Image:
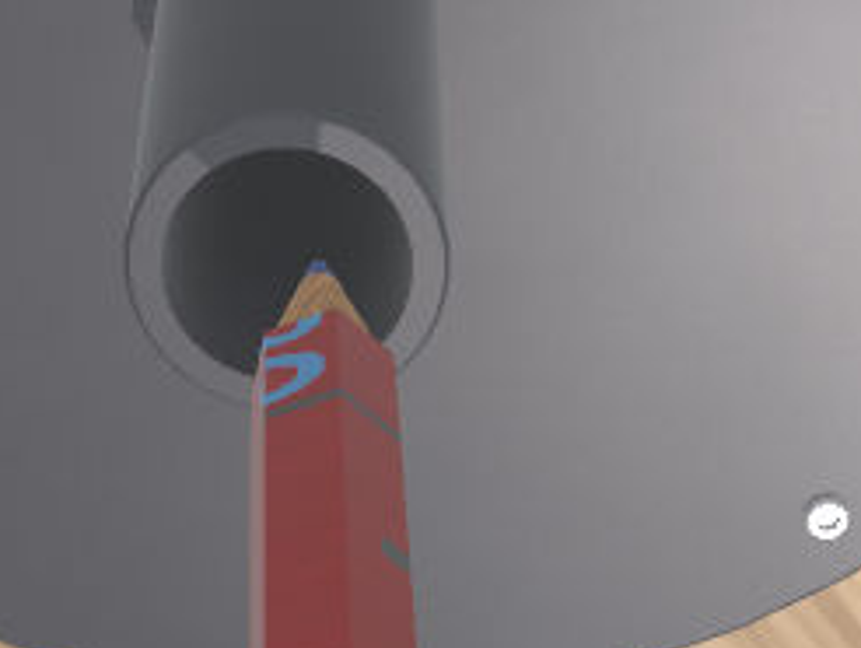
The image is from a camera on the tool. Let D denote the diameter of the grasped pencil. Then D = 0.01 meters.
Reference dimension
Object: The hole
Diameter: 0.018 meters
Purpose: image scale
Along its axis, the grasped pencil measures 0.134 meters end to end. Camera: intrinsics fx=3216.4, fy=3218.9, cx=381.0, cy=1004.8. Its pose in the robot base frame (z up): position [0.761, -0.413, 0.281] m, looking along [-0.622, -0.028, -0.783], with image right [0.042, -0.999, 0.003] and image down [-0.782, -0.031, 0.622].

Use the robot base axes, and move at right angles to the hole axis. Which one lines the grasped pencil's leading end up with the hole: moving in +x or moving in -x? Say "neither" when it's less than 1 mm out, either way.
neither
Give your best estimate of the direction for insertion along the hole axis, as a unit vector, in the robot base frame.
[0.00, 0.00, -1.00]
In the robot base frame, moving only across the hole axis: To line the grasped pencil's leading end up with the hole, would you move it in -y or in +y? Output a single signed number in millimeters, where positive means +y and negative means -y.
2.2
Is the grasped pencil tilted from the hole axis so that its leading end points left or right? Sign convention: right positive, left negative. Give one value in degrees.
-1
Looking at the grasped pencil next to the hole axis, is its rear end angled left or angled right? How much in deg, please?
Right, 1 deg
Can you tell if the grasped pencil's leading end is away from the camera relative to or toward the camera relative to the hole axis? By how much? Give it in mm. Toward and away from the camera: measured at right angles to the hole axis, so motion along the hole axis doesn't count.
Toward, 0.7 mm
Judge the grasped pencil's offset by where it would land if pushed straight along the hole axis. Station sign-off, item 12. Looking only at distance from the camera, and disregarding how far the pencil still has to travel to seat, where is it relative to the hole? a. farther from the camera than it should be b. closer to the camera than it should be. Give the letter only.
b
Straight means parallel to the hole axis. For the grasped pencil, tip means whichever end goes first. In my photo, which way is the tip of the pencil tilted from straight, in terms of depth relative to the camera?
Away from the camera
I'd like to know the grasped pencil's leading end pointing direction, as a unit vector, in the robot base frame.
[-0.05, 0.02, -1.00]
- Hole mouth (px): (287, 267)
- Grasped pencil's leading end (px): (318, 266)
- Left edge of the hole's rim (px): (160, 262)
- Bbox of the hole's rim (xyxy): [160, 148, 412, 381]
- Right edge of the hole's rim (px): (413, 273)
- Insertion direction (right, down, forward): [0.00, -0.62, 0.78]
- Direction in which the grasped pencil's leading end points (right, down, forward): [-0.03, -0.58, 0.81]
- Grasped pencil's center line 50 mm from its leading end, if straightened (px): (308, 646)
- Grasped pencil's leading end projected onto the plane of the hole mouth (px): (318, 259)
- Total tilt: 3 deg
